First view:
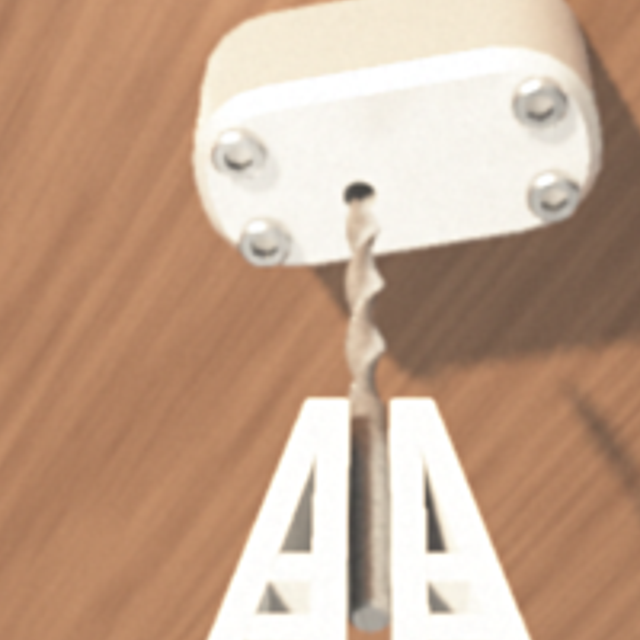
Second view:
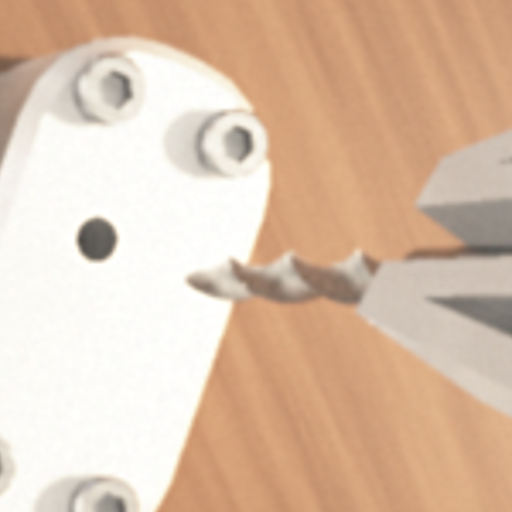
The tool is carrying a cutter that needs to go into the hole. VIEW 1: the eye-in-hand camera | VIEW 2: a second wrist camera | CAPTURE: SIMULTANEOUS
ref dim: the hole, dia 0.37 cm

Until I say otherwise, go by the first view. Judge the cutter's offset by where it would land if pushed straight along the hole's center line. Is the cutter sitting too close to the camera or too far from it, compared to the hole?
Too close
